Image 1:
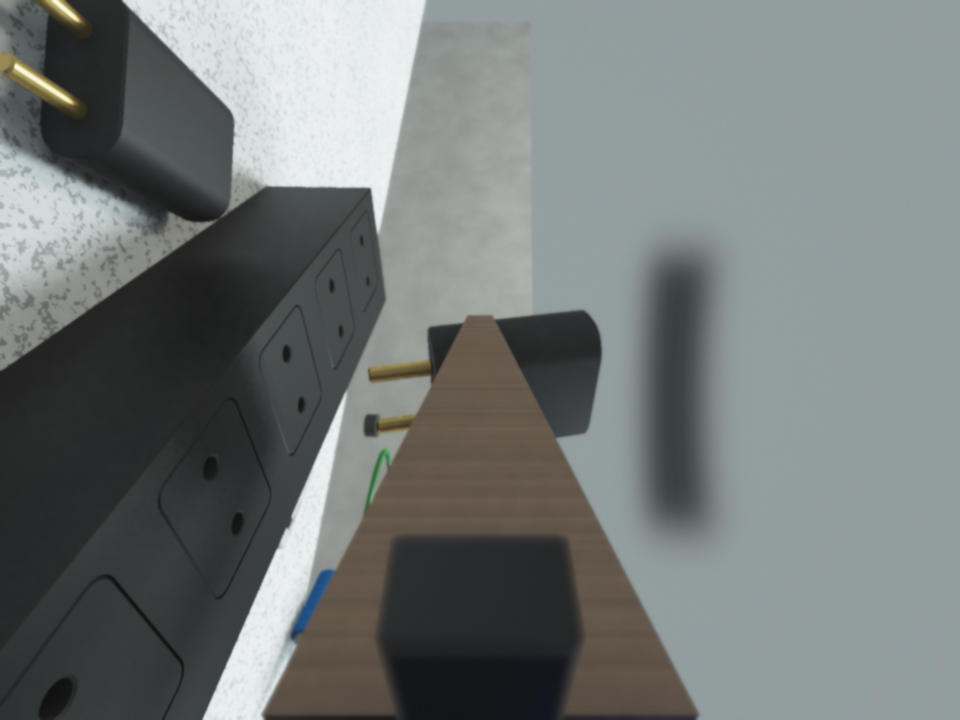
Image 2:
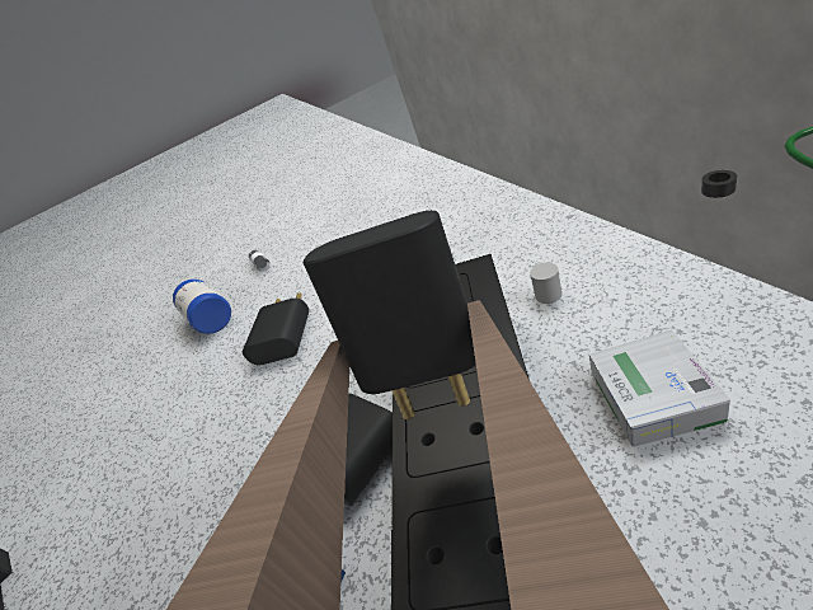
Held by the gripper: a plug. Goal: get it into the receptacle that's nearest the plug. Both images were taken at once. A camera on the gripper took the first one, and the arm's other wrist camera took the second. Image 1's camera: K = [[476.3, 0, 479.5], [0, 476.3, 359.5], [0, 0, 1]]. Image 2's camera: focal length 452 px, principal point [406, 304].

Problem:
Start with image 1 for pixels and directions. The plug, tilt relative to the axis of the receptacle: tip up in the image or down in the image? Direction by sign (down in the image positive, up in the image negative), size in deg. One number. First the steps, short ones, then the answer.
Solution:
Tip at [373, 402]
50 mm back along its center line: [543, 379]
If it were straight, that would be at [552, 408]
The difference has a component of 29.1 px up in the image
At about 3.49 px/mm, that's 29.1 / 3.49 = 8.3 mm
Its tail end leans asin(8.3 / 50) = 10° that way, so its tip points down in the image
Answer: 10

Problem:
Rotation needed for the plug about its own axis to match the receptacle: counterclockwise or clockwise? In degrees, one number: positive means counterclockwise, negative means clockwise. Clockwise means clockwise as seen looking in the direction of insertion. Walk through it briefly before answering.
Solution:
Across its tip, its midline runs from [367, 369] to [378, 432]
Matched to the receptacle, that would run from [367, 369] to [378, 432]
So it's rolled about 0°
Answer: 0

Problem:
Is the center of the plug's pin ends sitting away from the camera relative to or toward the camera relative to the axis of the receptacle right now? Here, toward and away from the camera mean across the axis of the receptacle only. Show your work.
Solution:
Image 1: tip at [373, 402], receptacle at [294, 380]
Image 2: tip at [436, 409], receptacle at [451, 433]
Let g be the gap along the axis, d the offset away from image 1's camera, and s the offset downward in image 1
s ≈ 5.6 mm
In image 1 it looks 20.8 mm out along the axis: 0.92 g + 0.4 d - 0.01 s = 20.8
In image 2 it looks -1.0 mm across the axis (right is positive): 0.84 d + 0.55 s = -1.0
Solving: g = 24.8 mm, d = -4.9 mm
Answer: Toward

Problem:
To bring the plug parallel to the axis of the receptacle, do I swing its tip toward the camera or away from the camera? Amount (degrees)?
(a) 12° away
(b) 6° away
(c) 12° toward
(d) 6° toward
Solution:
a
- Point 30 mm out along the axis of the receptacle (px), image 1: [396, 383]
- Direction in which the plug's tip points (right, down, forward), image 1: [-0.98, 0.12, -0.17]
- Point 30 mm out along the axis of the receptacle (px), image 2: [427, 383]
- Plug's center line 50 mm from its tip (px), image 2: [384, 274]
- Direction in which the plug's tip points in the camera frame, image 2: [0.33, 0.87, 0.37]
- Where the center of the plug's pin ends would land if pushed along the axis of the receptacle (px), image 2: [456, 450]
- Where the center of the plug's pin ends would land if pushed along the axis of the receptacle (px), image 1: [286, 399]

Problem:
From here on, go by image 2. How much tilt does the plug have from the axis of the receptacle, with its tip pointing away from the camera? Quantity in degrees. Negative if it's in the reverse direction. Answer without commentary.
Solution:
-14
